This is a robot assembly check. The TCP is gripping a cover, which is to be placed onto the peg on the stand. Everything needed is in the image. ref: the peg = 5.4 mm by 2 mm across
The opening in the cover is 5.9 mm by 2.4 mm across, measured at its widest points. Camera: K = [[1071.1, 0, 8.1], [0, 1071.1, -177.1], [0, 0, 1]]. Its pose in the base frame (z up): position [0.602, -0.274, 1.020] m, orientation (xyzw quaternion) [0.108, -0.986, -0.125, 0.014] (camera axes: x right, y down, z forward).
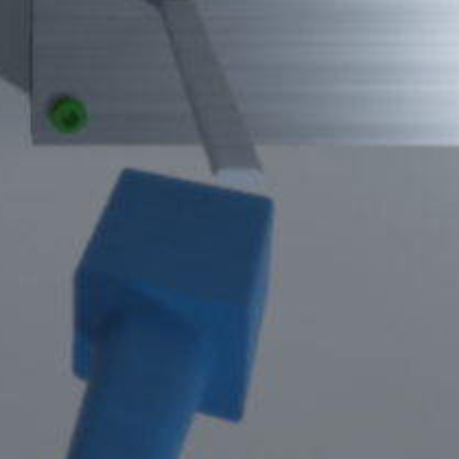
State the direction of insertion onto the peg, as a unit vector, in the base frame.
[0.00, 0.00, -1.00]
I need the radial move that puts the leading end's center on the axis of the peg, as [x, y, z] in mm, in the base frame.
[-4.9, -3.8, 0.0]
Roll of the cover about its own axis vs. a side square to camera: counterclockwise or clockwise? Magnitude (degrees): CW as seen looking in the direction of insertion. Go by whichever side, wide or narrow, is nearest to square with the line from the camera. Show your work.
Across its leading end, its midline runs from [120, 215] to [271, 248]
Square to the camera, that would run from [122, 201] to [268, 262]
So it's rolled about 12° counterclockwise
Answer: counterclockwise, 12°
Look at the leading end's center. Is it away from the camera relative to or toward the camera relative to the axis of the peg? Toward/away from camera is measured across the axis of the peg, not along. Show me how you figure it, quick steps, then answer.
Leading end at [194, 231], peg at [240, 178]
Gap along the axis ≈ 5.3 mm
Pushed straight on, it lands at [185, 200]
Its miss has a component of 6.6 px away from the camera
Scale that way ≈ 8.34 px/mm
Offset = 6.6 / 8.34 = 0.8 mm
Answer: away
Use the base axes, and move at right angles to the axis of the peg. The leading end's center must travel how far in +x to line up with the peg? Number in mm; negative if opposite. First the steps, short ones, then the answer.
Move right ≈ 6.2 mm, along [-0.86, -0.51, 0.00]
Move away from the camera ≈ -0.8 mm, along [-0.51, 0.86, 0.00]
x: 6.2 × -0.86 + -0.8 × -0.51 = -4.9 mm
Answer: -4.9
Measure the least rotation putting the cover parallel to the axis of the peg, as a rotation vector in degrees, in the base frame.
[6, -20, 0]
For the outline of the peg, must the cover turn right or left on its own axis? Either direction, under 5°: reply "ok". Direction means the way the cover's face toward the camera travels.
ok
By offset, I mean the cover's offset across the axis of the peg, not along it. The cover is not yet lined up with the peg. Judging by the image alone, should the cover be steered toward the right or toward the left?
Toward the right
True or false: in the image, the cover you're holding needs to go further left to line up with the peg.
False
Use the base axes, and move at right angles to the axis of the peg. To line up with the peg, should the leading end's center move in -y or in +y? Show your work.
Move right ≈ 6.2 mm, along [-0.86, -0.51, 0.00]
Move away from the camera ≈ -0.8 mm, along [-0.51, 0.86, 0.00]
y: 6.2 × -0.51 + -0.8 × 0.86 = -3.9 mm
Answer: -y
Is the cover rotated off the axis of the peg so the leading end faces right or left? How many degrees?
right, 20°
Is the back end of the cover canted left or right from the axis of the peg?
left
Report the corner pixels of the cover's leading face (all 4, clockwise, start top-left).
[121, 164], [275, 196], [267, 299], [118, 264]
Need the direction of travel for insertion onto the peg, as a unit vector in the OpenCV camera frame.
[0.00, -0.25, 0.97]
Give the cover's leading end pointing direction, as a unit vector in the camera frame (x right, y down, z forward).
[0.35, -0.26, 0.90]
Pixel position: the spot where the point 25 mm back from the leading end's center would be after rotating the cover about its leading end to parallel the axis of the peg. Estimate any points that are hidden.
[247, 427]
